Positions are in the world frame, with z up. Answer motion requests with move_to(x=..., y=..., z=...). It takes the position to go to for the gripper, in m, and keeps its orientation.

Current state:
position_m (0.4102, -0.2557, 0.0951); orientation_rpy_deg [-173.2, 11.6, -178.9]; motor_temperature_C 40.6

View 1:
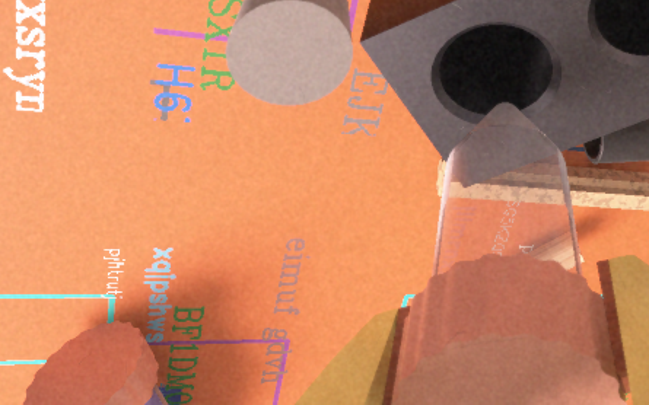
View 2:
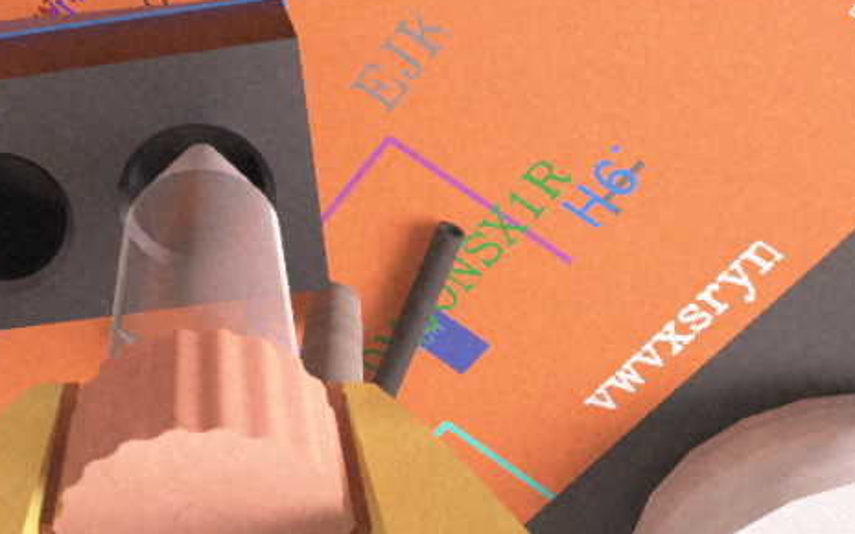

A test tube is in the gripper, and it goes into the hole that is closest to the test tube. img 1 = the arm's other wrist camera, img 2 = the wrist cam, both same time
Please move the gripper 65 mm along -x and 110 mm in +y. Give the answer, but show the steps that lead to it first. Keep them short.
Now at (0.4102, -0.2557, 0.0951)
Move by (-0.0650, 0.1100, 0.0000)
x: 0.4102 - 0.0650 = 0.3452
y: -0.2557 + 0.1100 = -0.1457
z: 0.0951 + 0.0000 = 0.0951
Answer: move_to(x=0.3452, y=-0.1457, z=0.0951)
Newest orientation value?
[-173.2, 11.6, -178.9]
